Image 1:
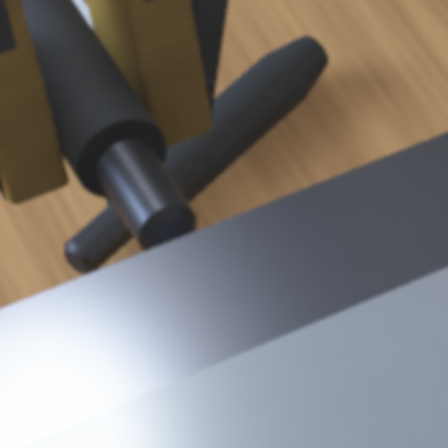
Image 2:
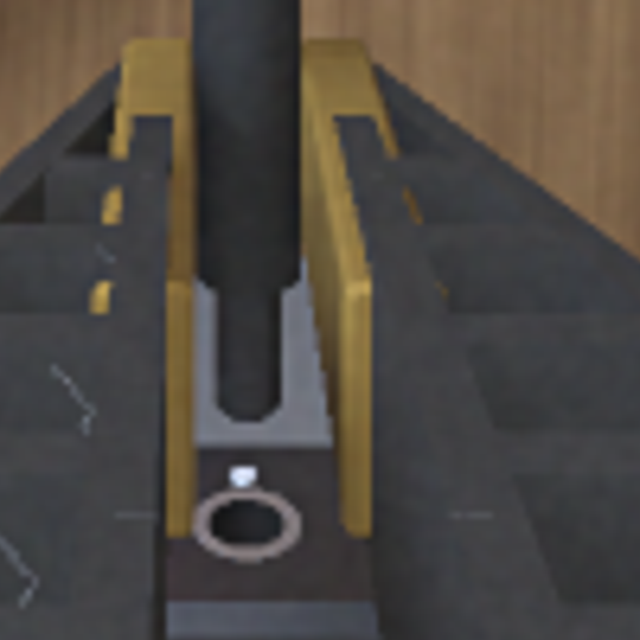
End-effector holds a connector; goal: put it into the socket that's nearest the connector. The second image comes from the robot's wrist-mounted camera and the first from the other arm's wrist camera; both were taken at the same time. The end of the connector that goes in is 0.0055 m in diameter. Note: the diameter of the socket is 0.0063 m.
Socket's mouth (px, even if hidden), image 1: (214, 307)
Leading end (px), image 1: (172, 236)
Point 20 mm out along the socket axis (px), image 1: (121, 162)
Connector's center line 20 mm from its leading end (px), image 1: (83, 99)
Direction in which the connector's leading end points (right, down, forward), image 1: [0.49, 0.69, -0.53]
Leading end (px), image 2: (248, 409)
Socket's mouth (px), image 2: (246, 523)
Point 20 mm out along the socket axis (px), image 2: (245, 273)
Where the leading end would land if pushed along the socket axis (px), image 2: (248, 525)
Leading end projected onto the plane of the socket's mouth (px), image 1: (216, 305)
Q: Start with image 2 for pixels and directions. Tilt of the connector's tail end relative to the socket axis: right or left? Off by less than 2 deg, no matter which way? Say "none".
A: none
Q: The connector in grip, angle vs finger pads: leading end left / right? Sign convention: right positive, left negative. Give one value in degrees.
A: 0
